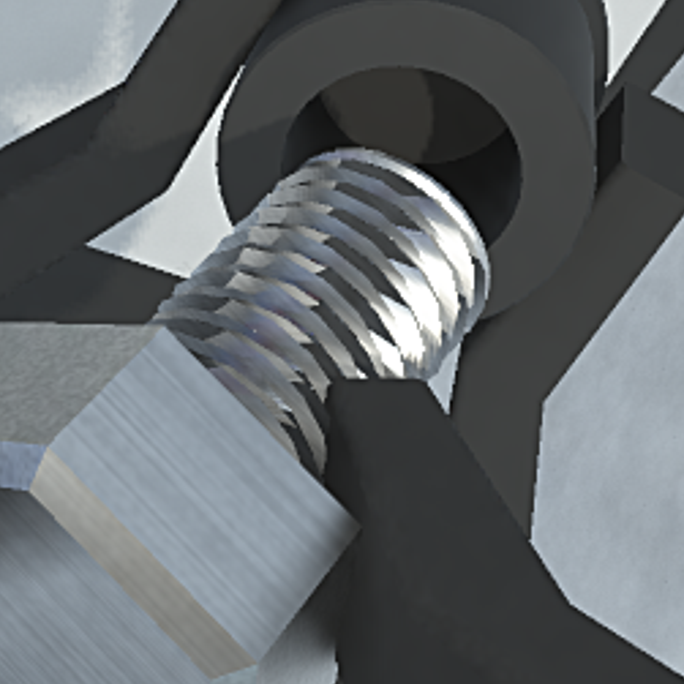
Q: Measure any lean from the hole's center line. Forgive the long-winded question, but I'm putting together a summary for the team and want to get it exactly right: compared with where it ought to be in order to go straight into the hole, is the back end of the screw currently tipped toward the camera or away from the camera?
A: Away
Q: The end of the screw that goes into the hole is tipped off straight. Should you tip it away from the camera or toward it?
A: away
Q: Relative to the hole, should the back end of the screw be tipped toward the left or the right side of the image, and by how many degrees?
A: Toward the right side, 20.8 degrees
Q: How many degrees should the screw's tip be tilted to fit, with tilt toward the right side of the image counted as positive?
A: -20.8°
